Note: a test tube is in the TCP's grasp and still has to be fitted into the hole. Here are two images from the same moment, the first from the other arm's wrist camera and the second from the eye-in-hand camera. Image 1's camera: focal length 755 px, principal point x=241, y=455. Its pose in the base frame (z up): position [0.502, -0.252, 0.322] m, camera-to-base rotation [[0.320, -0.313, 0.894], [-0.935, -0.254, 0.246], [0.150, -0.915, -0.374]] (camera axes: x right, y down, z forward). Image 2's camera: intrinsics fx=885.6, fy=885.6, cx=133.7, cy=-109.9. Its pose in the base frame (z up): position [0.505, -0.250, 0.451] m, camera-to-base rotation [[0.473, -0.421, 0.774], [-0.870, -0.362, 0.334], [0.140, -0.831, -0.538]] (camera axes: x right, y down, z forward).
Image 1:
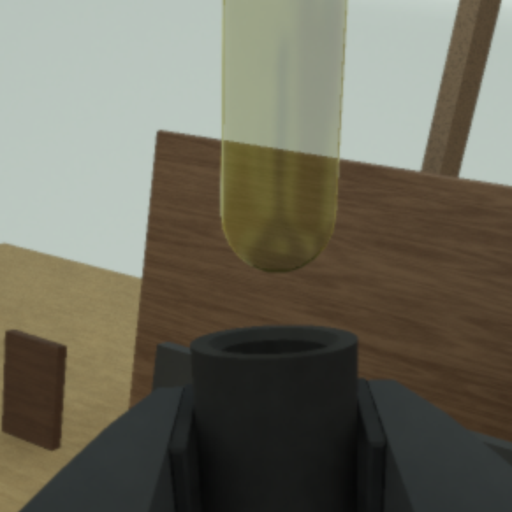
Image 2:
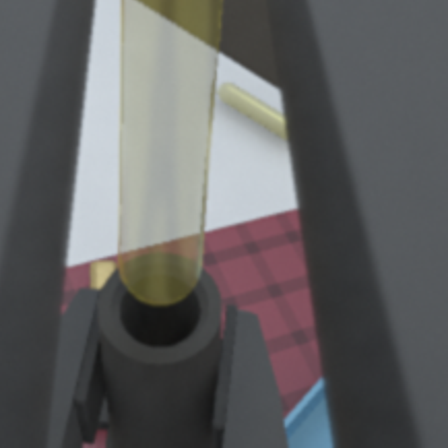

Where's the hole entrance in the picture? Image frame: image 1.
x=273, y=340
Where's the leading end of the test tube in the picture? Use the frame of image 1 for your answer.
x=276, y=271
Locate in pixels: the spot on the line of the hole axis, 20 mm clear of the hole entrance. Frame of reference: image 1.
x=268, y=188
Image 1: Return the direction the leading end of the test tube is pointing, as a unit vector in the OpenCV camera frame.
[-0.02, 0.94, 0.33]
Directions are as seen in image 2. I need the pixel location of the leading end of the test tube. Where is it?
x=158, y=285
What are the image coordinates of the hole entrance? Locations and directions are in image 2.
x=159, y=304
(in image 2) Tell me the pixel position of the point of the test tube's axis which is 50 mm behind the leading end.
x=168, y=66
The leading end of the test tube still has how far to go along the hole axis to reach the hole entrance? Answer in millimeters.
9.7 mm
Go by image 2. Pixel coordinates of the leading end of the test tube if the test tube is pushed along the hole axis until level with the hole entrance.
x=160, y=320
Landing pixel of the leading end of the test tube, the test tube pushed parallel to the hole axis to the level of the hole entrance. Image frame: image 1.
x=278, y=344
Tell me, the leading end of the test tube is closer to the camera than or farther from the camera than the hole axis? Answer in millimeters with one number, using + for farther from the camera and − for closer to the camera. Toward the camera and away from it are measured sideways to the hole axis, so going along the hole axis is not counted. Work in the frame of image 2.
-3.3
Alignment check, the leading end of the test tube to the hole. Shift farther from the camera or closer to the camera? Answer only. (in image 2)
Farther
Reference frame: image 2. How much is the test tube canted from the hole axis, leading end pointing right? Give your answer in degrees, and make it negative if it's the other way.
-4
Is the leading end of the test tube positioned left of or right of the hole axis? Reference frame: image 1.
Right
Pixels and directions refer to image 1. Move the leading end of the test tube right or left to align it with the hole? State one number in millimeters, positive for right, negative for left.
-0.7
